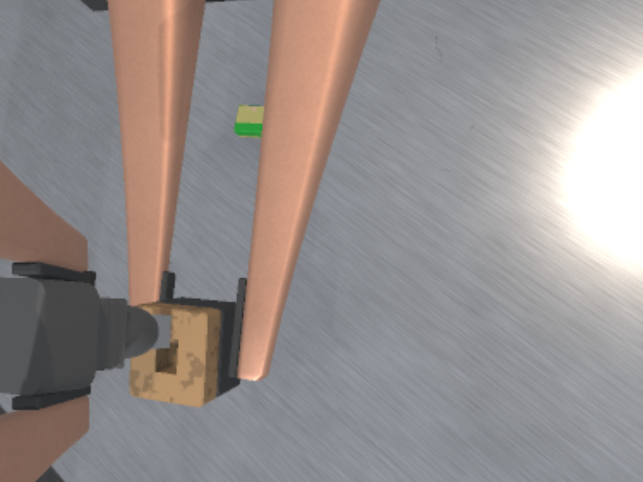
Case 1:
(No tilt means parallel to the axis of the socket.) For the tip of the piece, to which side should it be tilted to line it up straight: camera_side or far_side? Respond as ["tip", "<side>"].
["tip", "far_side"]

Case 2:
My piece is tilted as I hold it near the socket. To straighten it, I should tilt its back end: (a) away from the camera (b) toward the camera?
b

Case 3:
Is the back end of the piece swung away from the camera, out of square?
Yes

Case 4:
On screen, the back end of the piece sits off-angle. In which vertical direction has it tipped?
Up

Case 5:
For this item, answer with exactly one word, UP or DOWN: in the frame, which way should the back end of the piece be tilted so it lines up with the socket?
DOWN

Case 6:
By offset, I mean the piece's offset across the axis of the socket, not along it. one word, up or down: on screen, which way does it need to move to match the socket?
down

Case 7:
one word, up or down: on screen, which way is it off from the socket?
up
